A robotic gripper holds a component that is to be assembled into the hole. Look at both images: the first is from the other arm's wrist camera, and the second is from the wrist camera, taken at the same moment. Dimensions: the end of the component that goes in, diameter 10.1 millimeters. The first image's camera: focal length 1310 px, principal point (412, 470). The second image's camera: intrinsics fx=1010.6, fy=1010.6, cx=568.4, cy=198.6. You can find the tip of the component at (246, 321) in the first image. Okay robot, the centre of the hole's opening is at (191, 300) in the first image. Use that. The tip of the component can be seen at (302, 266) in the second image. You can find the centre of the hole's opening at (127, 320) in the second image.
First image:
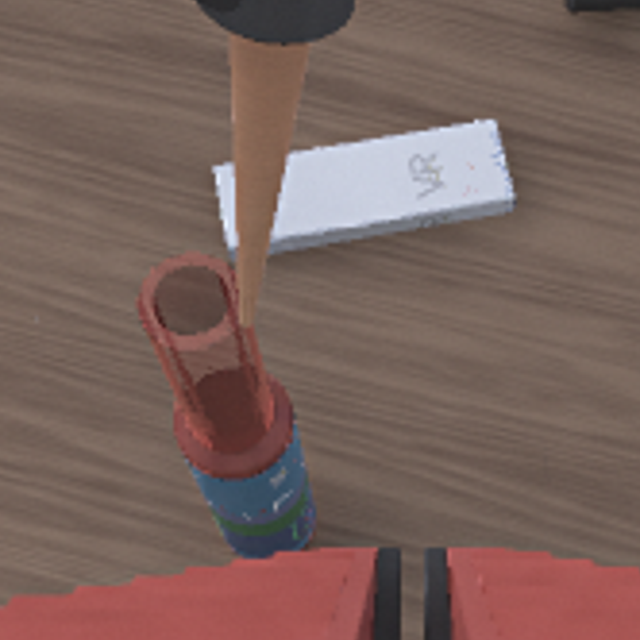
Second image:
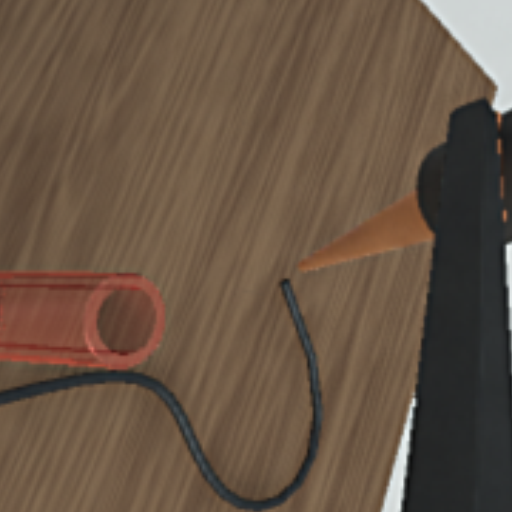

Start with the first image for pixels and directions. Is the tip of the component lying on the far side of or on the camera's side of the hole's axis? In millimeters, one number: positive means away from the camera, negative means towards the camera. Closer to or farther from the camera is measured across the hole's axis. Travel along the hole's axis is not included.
-19.0

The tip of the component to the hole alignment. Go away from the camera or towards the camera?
away

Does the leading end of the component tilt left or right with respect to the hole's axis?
left

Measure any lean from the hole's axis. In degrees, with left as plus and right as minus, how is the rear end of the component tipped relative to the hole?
-15°

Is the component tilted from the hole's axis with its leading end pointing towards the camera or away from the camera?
towards
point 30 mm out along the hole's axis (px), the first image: (158, 209)
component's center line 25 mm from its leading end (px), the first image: (258, 184)
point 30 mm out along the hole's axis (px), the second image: (244, 324)
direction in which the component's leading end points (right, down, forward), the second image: [-0.66, 0.25, 0.70]
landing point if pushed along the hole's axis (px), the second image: (204, 266)
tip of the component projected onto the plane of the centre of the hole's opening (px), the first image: (264, 389)
